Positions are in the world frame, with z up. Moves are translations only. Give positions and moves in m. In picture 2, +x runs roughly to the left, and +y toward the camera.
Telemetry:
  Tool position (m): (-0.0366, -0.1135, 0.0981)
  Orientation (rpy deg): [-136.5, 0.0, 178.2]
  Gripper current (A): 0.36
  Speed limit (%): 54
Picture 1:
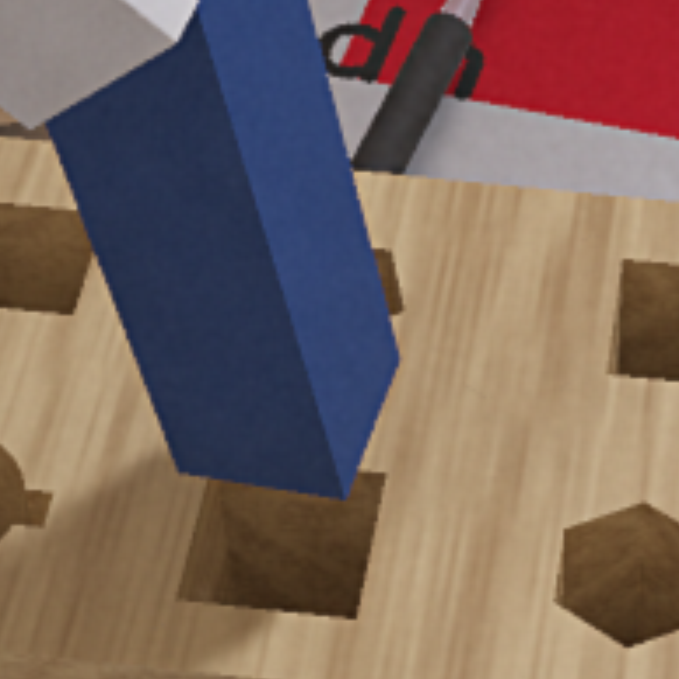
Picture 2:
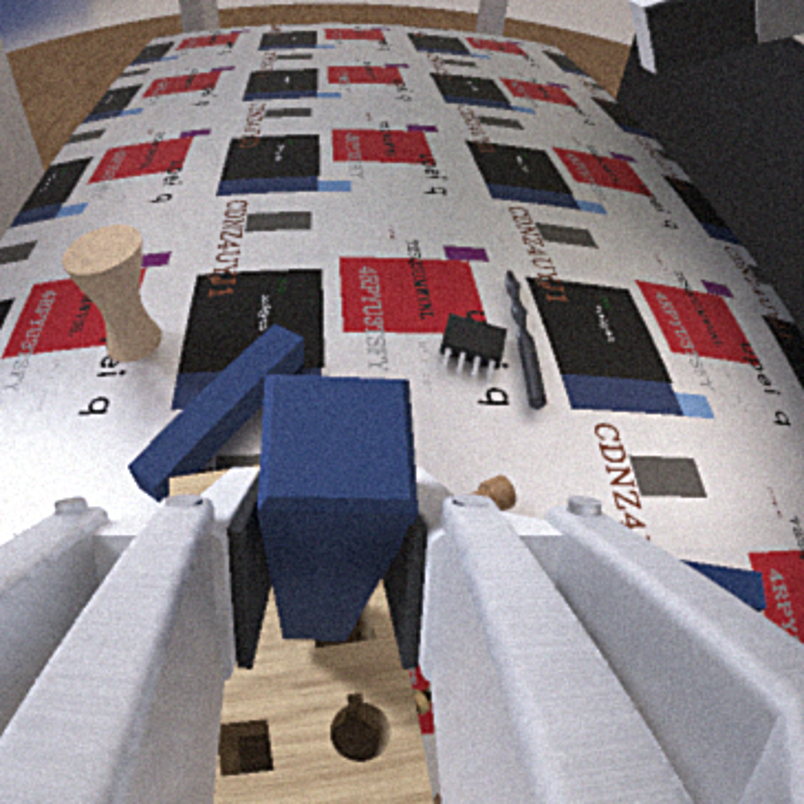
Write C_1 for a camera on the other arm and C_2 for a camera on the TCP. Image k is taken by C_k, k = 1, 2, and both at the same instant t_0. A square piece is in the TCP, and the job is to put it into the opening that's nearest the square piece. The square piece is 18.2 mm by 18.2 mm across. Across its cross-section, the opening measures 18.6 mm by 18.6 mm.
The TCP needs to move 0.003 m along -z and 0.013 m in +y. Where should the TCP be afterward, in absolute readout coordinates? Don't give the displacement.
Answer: (-0.0366, -0.1005, 0.0951)
